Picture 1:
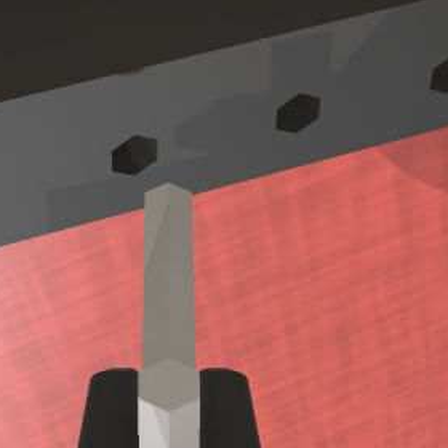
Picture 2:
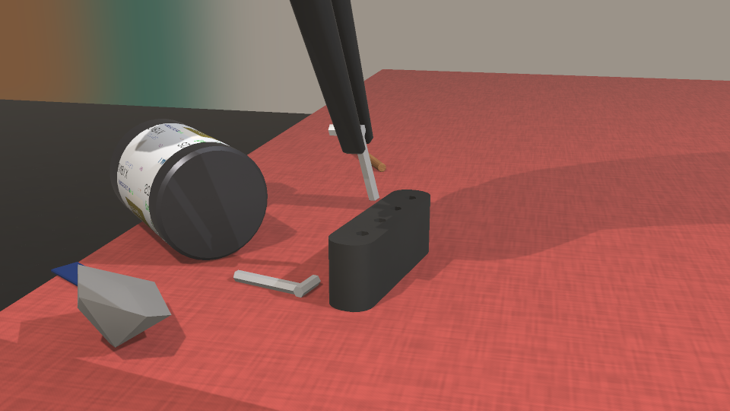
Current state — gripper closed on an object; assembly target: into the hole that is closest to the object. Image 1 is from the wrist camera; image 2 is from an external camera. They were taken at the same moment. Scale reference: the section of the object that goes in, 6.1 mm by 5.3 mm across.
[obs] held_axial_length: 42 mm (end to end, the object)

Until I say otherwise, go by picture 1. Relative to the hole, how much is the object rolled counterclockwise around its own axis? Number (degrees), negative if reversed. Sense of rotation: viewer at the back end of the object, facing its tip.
0
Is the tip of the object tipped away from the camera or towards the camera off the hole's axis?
away
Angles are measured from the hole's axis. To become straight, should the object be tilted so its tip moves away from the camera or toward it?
It should be tilted so its tip moves toward the camera.
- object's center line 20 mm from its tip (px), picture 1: [168, 331]
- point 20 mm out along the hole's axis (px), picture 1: [197, 273]
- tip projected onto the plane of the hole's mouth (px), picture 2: [373, 219]
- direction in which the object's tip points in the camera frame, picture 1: [0.01, -0.62, 0.79]
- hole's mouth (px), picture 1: [134, 155]
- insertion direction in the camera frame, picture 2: [0.00, 0.95, 0.30]
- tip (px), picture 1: [168, 200]
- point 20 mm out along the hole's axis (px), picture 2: [380, 181]
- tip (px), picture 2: [374, 197]
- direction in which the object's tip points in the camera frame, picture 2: [0.21, 0.80, 0.57]
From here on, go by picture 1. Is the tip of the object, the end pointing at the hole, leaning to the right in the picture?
Yes
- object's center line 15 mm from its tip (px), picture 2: [367, 173]
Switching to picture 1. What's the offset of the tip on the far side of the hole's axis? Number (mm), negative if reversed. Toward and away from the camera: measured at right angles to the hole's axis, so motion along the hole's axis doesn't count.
-3
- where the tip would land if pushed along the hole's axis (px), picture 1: [133, 135]
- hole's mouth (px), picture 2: [379, 220]
